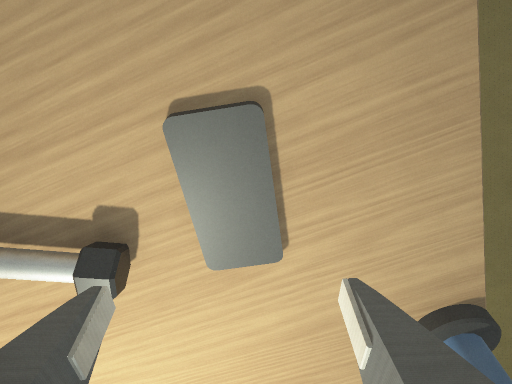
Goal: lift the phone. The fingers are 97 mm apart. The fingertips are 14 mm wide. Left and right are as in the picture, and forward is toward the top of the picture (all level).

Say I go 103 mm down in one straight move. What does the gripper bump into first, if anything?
Nothing
